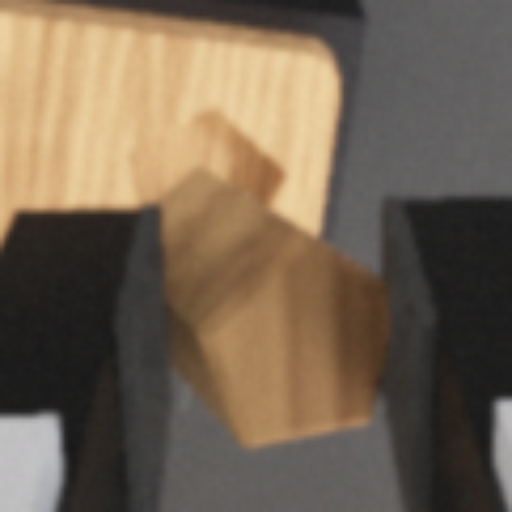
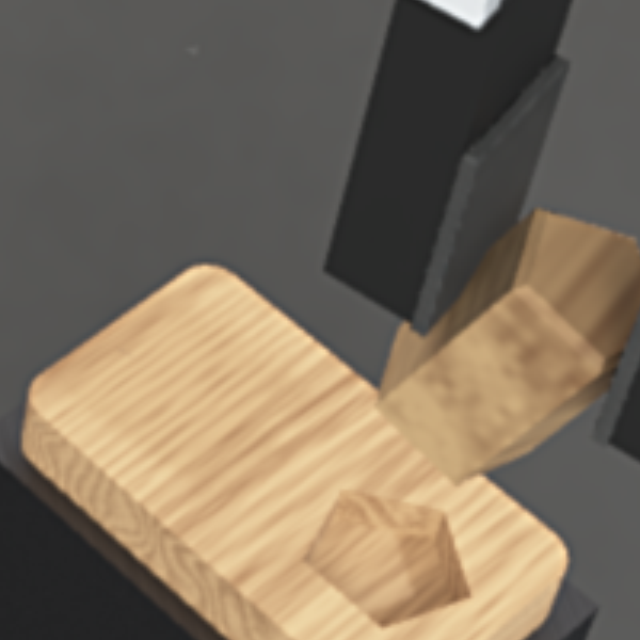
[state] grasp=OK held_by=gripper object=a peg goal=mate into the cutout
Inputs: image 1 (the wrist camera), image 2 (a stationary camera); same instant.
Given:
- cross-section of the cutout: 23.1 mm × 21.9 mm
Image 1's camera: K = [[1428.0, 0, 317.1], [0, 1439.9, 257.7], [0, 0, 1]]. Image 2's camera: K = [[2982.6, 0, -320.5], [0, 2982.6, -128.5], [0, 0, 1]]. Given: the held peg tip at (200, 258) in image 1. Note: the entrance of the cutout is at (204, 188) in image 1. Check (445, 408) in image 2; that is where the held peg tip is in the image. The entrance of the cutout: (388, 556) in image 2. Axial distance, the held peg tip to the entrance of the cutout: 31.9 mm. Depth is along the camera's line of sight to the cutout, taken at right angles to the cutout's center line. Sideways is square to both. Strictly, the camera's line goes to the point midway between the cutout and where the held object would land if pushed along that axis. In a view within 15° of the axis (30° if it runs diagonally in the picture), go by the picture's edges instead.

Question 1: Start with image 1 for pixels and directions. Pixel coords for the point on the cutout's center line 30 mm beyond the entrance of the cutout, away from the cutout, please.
(196, 265)

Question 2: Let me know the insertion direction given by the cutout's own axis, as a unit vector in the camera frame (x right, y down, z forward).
[-0.04, -0.36, 0.93]

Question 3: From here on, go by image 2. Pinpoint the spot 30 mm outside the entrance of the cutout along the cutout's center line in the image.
(431, 422)

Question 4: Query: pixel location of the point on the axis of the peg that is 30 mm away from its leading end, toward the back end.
(574, 303)

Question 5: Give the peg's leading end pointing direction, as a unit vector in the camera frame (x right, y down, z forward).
[-0.34, 0.57, 0.75]

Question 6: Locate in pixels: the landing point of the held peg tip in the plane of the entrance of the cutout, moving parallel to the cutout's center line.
(398, 551)

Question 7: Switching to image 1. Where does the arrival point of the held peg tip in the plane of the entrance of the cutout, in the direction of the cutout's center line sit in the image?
(208, 176)

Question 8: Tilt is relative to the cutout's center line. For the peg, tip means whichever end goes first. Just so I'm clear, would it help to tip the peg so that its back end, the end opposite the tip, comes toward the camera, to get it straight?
No

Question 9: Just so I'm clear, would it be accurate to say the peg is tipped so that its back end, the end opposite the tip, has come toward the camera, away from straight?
Yes

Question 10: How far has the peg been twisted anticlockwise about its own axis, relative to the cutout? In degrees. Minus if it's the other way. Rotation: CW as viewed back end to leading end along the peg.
+9

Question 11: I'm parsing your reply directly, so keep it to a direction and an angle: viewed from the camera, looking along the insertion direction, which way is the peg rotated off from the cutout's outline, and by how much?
counterclockwise 9°

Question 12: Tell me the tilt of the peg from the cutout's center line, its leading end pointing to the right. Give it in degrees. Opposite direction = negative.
-20

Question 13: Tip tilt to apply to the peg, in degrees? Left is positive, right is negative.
-20°
